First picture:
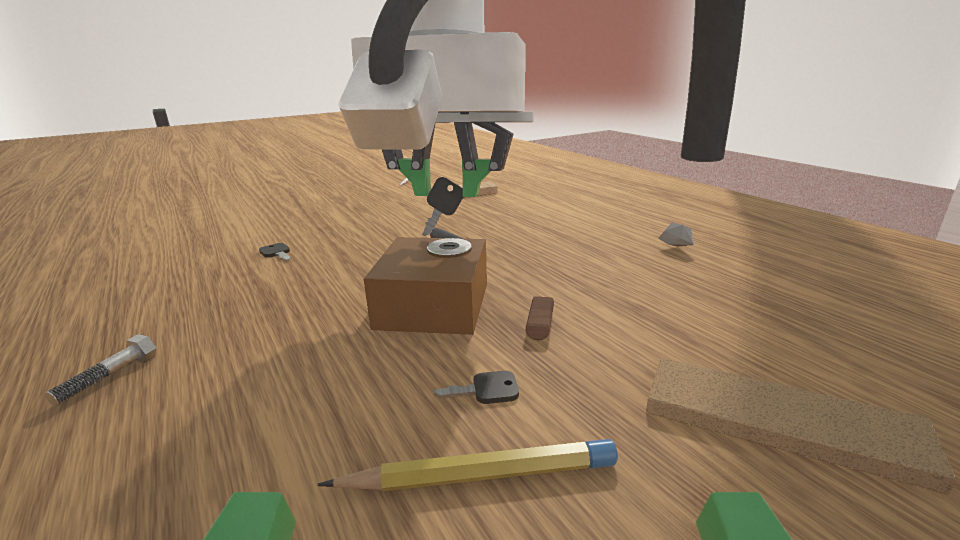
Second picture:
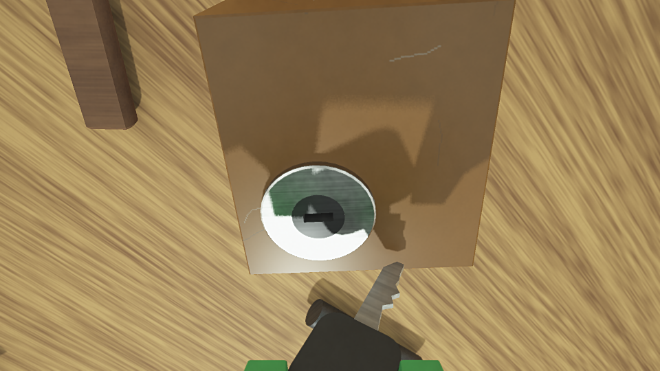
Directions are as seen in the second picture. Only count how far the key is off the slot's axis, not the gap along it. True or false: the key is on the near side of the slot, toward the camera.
False

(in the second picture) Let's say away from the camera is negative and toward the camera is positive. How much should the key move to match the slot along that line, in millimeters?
+15.7 mm

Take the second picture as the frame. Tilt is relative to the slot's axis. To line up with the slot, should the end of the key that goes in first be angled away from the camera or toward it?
away

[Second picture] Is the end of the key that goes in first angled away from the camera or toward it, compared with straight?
toward

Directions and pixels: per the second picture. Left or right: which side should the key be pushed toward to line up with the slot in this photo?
left

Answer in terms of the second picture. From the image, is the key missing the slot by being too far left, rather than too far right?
No

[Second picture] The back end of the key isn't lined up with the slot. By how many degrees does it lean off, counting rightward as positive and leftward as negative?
-31°

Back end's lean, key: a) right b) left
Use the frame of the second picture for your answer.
b

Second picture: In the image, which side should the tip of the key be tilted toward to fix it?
Left
